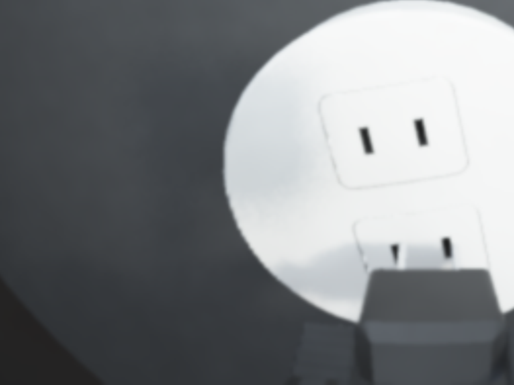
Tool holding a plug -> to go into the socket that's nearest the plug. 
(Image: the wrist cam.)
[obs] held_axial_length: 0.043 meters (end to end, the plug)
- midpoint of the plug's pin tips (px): [429, 254]
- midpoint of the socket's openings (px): [422, 251]
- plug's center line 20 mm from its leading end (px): [430, 296]
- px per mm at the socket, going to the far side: 2.9
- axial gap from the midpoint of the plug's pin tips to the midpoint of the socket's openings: 2.2 mm
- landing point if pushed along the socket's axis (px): [429, 249]
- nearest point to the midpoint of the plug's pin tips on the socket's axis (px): [422, 256]
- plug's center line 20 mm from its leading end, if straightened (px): [429, 306]
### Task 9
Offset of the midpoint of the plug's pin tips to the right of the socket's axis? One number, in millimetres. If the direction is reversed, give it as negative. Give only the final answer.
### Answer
1.7
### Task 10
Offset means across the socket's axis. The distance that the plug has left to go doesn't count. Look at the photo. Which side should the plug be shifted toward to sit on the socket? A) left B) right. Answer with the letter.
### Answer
A
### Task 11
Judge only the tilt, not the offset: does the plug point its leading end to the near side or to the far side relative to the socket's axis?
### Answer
far side
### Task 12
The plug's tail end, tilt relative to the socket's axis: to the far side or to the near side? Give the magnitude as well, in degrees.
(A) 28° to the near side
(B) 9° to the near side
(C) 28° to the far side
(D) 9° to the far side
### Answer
B
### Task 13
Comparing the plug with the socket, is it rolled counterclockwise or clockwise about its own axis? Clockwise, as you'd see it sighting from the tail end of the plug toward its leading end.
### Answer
clockwise
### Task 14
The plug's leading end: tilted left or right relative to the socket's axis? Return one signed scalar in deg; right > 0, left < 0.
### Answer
0
